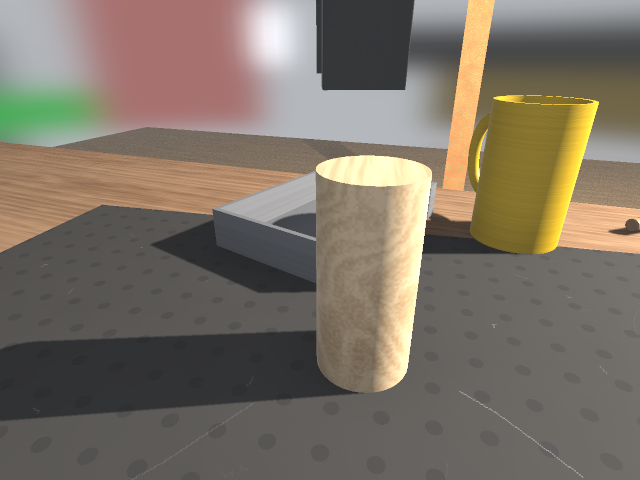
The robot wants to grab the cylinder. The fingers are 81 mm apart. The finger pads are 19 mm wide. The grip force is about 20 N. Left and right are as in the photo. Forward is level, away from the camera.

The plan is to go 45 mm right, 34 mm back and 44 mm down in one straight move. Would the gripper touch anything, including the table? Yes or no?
Yes
